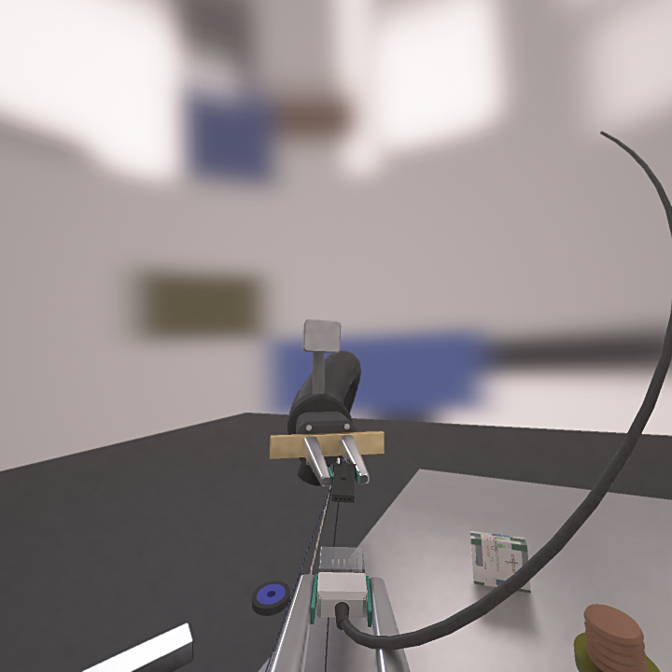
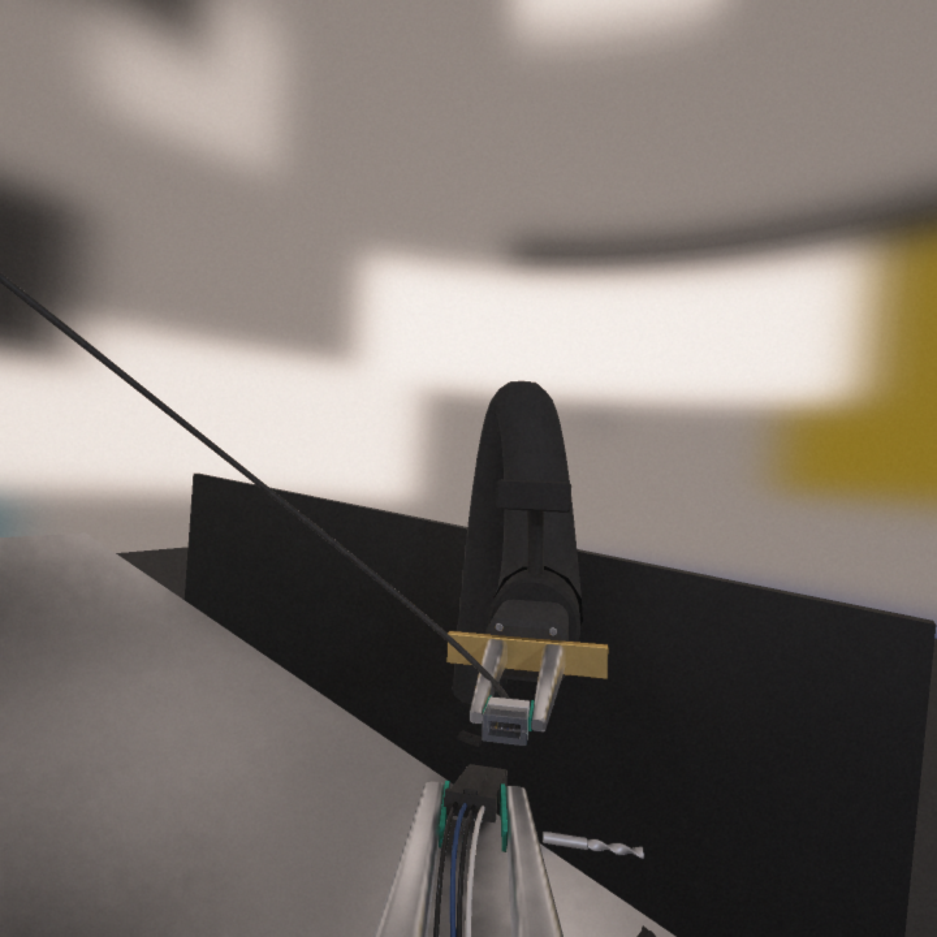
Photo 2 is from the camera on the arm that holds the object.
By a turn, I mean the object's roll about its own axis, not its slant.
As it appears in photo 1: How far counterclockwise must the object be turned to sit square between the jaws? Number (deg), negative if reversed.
-1.6

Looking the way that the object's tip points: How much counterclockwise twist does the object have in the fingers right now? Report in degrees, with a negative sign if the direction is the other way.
-1.6

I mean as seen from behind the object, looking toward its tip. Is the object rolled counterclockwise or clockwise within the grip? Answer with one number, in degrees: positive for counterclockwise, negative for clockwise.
-1.6
